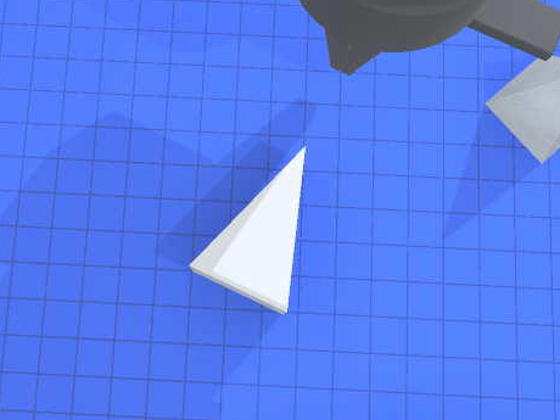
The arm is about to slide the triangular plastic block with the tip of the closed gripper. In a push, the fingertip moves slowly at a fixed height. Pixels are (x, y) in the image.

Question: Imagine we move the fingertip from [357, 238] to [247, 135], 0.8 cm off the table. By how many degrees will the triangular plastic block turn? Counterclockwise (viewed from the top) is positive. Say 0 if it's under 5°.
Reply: 35
